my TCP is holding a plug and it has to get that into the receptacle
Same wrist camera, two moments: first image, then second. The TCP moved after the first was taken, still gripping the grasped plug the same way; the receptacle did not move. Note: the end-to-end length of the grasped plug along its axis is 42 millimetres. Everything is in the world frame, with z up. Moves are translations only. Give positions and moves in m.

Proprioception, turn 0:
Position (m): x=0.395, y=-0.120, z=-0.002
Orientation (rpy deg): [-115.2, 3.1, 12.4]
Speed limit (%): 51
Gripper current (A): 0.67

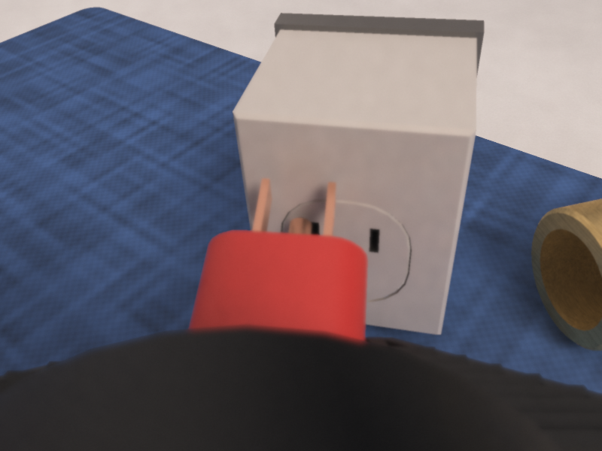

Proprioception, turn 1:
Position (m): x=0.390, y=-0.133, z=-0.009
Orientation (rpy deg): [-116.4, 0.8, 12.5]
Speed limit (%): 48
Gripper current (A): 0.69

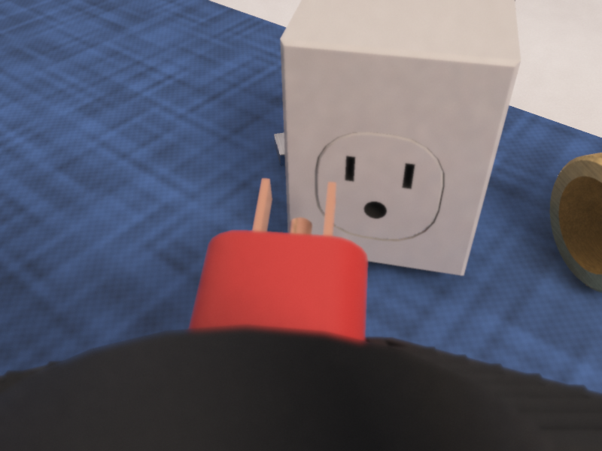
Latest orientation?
[-116.4, 0.8, 12.5]
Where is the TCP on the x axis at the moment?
0.390 m
